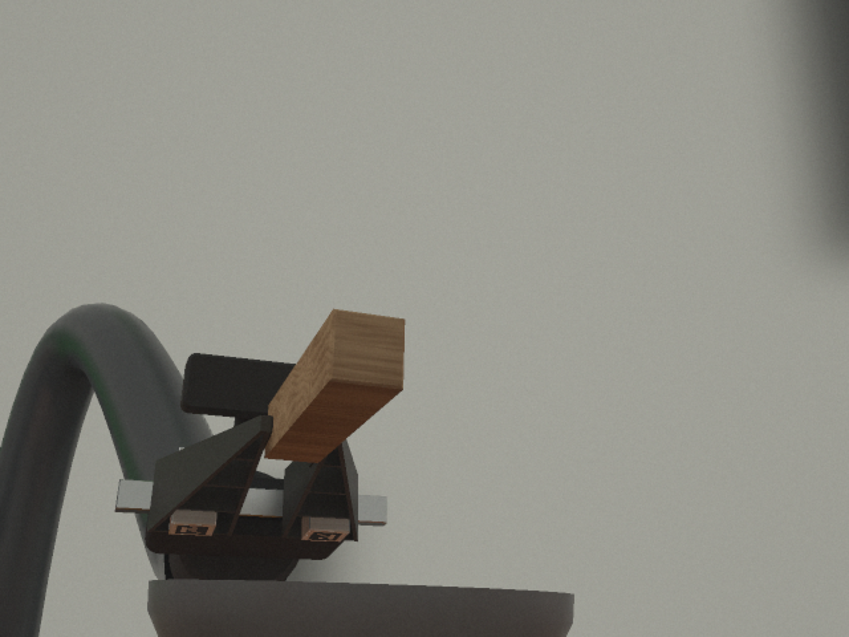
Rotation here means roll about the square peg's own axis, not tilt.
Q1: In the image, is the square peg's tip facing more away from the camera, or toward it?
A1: Toward

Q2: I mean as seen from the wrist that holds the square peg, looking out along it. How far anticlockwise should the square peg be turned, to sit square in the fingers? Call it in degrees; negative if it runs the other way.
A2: 0

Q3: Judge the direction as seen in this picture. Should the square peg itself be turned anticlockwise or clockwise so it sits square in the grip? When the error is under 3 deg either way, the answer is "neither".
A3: neither
